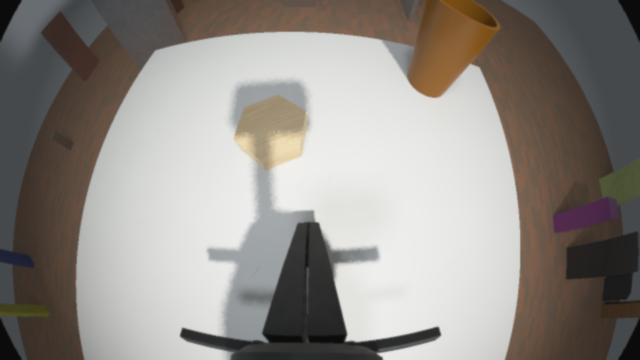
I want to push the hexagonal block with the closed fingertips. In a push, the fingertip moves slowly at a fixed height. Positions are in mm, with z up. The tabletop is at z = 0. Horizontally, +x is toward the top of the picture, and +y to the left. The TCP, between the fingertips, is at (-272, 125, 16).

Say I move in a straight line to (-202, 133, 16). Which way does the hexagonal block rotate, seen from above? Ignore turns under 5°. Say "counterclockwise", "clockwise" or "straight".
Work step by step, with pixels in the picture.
The push goes from (308, 224) to (299, 136).
In the picture, it goes mostly up.
The center of mass is at (271, 130).
The push's line passes right of the center of mass.
Pushing up, right of the center of mass, turns it counterclockwise.
Answer: counterclockwise
